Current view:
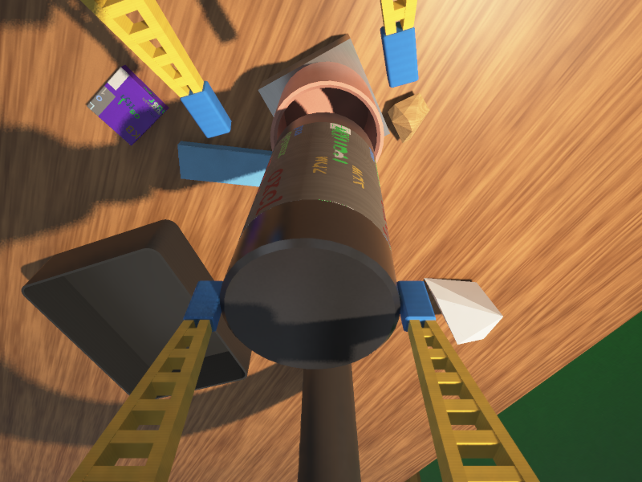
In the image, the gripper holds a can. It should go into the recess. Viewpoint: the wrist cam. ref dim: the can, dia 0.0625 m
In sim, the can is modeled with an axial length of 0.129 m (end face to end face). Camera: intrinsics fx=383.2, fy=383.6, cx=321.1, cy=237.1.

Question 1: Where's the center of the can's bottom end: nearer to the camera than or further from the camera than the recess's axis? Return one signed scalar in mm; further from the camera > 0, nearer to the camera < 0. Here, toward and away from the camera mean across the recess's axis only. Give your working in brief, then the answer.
Leading end at (323, 162), recess at (327, 140)
Gap along the axis ≈ 18.4 mm
Pushed straight in, it lands at (323, 150)
Its miss has a component of 9.9 px further from the camera
Scale that way ≈ 1.47 px/mm
Offset = 9.9 / 1.47 = 6.7 mm
Answer: +6.7
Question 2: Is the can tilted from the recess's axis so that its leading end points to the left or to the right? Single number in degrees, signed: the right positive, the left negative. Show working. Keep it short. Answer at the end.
Leading end at (323, 162)
50 mm back along its center line: (320, 202)
If it were straight, that would be at (324, 201)
The difference has a component of 4.4 px to the left
At about 1.96 px/mm, that's 4.4 / 1.96 = 2.2 mm
Its tail end leans asin(2.2 / 50) = 3° that way, so its leading end points to the right
Answer: +3
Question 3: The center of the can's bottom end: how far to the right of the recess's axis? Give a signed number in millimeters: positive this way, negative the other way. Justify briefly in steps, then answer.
Leading end at (323, 162), recess at (327, 140)
Gap along the axis ≈ 18.4 mm
Pushed straight in, it lands at (323, 150)
Its miss has a component of 3.5 px to the left
Scale that way ≈ 1.53 px/mm
Offset = 3.5 / 1.53 = 2.3 mm
Answer: -2.3
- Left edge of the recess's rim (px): (277, 142)
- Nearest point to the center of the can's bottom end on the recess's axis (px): (327, 151)
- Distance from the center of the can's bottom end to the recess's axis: 7.1 mm
